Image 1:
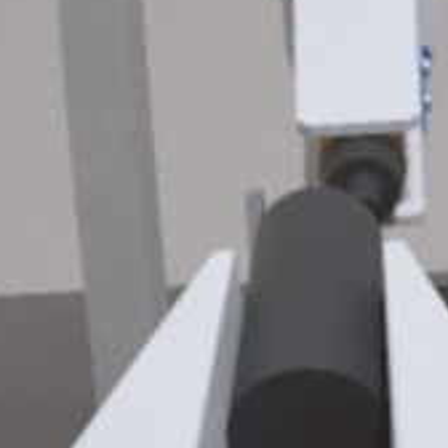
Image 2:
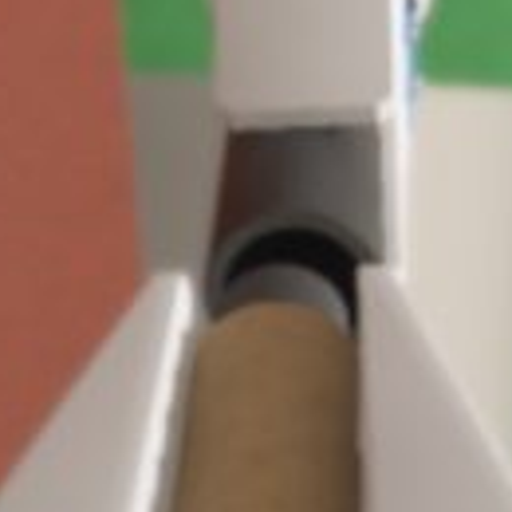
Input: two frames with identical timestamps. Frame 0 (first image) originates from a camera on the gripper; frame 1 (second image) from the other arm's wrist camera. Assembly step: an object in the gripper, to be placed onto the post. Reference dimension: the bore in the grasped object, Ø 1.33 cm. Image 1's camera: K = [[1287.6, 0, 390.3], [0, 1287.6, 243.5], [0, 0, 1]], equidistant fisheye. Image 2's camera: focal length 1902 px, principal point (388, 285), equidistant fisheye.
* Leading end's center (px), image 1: (318, 244)
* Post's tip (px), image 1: (364, 208)
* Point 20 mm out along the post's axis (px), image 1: (365, 274)
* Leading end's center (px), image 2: (294, 293)
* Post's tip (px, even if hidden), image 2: (283, 293)
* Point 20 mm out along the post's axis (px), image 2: (289, 195)
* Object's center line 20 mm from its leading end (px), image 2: (299, 201)
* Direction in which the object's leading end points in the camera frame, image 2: [0.02, 0.45, -0.89]
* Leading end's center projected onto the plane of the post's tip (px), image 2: (291, 355)
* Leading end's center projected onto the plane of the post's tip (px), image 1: (320, 208)
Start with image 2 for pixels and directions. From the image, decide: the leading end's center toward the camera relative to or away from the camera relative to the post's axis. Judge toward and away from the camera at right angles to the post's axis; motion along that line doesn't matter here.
Away
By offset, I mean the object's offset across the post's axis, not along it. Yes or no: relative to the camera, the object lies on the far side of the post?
Yes
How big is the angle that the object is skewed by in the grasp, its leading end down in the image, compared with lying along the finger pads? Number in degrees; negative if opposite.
0
